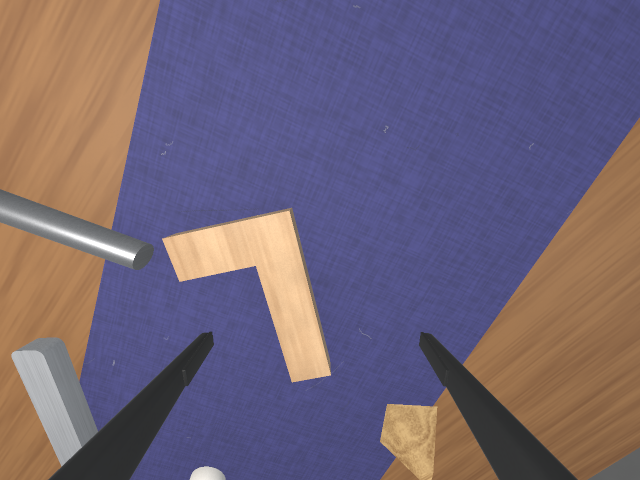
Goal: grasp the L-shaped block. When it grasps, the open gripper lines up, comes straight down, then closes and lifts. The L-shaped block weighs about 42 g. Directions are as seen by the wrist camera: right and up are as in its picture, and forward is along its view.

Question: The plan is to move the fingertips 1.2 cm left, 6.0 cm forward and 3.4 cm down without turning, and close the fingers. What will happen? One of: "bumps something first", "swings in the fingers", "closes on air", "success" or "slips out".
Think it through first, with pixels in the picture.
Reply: Open fingertips: (235, 349) and (368, 349)
Their height above the table: 0.7 cm
Way in: clear.
The fingers overlap it by 0.8 cm from their tips.
Width at the pads: 3.0 cm
Once gripped, the pads press on it about 10° from head-on.
Weight: about 42 g
Center of mass: (270, 285), 5.6 cm horizontally from the middle of where it's gripped
The pads can hold that.
Answer: success
